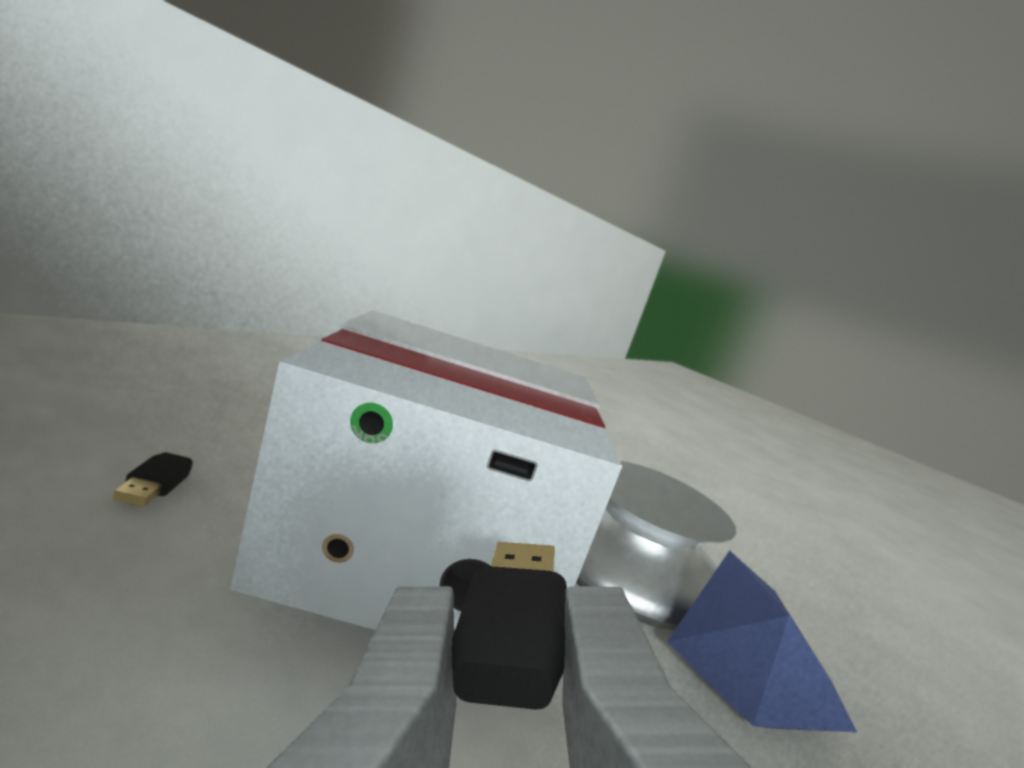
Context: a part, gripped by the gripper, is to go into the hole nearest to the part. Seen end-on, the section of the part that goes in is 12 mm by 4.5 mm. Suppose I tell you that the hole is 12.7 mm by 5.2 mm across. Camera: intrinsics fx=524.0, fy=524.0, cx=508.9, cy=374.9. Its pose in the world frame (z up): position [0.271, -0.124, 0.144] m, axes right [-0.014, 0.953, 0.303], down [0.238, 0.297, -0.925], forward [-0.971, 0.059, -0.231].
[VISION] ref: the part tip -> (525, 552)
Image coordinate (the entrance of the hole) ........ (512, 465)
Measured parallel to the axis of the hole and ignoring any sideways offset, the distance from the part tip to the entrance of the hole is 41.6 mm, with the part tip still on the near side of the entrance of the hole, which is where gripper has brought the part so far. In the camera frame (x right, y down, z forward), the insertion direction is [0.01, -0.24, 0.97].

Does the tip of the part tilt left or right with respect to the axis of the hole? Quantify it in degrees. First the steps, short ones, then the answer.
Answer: Tip at (525, 552)
30 mm back along its center line: (506, 657)
If it were straight, that would be at (529, 664)
The difference has a component of 22.1 px left
At about 6.56 px/mm, that's 22.1 / 6.56 = 3.4 mm
Its tail end leans asin(3.4 / 30) = 7° that way, so its tip points right
So: right, 7 deg
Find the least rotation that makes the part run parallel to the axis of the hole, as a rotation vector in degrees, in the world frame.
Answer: [0, 0, 7]
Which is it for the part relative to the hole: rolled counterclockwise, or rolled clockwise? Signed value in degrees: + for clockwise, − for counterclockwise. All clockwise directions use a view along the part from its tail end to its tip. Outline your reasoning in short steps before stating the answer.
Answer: Across its tip, its midline runs from (497, 550) to (554, 554)
Matched to the hole, that would run from (498, 542) to (553, 562)
So it's rolled about 18° counterclockwise
So: -18
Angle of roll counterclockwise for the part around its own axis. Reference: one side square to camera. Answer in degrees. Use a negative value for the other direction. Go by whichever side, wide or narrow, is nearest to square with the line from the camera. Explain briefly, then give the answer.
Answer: Across its tip, its midline runs from (497, 550) to (554, 554)
Square to the camera, that would run from (497, 546) to (554, 558)
So it's rolled about 9° counterclockwise
So: 9
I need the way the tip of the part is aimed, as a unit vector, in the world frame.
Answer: [-0.99, 0.12, 0.00]
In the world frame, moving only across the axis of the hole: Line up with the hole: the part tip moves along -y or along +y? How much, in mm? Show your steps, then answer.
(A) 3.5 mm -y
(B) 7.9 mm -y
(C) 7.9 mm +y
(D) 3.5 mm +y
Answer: Move right ≈ -3.2 mm, along [0.00, 0.95, 0.31]
Move farther from the camera ≈ -1.4 mm, along [0.00, 0.31, -0.95]
y: -3.2 × 0.95 + -1.4 × 0.31 = -3.5 mm
So: A
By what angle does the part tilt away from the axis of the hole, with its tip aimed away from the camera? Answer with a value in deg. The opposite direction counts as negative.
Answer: 2
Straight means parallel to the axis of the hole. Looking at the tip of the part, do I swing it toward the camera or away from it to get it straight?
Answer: Toward
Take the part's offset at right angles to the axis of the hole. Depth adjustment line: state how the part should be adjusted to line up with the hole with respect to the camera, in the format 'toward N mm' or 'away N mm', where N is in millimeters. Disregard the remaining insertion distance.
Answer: toward 1.4 mm
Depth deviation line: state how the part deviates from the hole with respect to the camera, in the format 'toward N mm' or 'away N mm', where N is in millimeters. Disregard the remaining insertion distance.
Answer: away 1.4 mm
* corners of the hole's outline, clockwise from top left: (493, 450), (536, 463), (530, 480), (488, 467)
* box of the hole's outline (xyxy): [488, 450, 536, 480]
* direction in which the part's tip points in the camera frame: [0.13, -0.20, 0.97]
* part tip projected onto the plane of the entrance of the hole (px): (523, 470)
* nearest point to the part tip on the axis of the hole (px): (510, 546)
